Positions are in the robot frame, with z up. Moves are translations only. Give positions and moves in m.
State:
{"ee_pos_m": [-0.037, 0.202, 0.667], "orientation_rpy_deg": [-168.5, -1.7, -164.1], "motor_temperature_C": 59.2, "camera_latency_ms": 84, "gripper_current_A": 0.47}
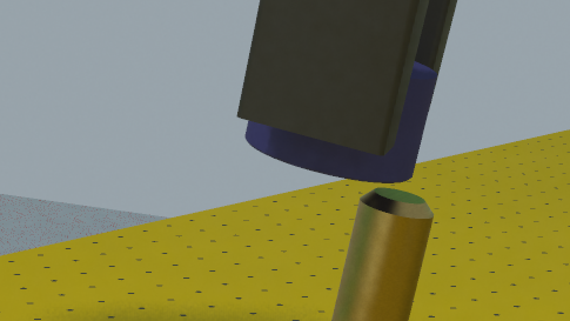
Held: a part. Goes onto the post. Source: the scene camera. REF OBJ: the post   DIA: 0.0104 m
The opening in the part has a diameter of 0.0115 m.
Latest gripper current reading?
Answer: 0.47 A
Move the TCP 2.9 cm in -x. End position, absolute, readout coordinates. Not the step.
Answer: [-0.066, 0.202, 0.667]
